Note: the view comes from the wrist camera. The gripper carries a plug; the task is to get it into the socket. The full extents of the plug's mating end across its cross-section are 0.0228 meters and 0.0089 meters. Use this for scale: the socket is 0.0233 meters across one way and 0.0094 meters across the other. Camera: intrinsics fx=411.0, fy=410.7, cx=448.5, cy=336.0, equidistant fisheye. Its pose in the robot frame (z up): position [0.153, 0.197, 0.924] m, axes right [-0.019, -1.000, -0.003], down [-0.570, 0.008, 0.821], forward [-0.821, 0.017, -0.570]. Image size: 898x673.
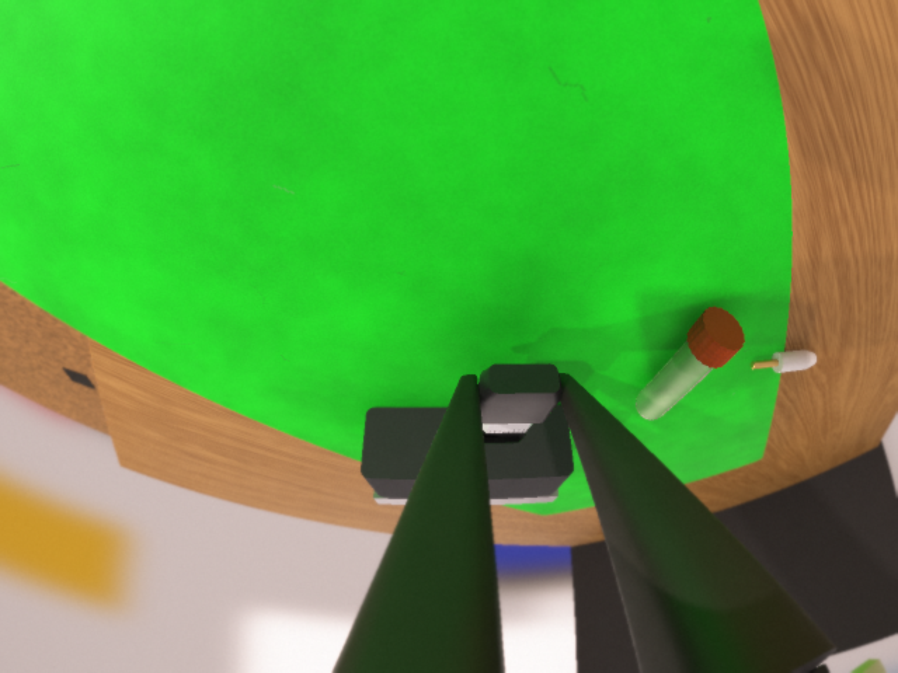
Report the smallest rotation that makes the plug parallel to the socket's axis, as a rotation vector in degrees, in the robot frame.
[0, 5, 2]
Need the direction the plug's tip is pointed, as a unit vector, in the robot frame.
[-1.00, 0.03, -0.08]
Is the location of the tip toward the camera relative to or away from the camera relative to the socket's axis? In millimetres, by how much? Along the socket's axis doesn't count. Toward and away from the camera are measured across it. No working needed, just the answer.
toward, 5.5 mm
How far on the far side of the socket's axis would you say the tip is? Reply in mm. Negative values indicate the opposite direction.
-5.5
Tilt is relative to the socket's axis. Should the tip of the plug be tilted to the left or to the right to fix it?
The tip should be tilted to the right.
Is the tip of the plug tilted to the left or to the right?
The tip is tilted to the left.
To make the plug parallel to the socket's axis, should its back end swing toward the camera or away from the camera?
away
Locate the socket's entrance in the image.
(500, 433)
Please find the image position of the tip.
(505, 422)
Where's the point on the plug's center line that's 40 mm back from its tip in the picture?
(521, 384)
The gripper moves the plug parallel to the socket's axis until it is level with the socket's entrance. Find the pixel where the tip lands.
(499, 444)
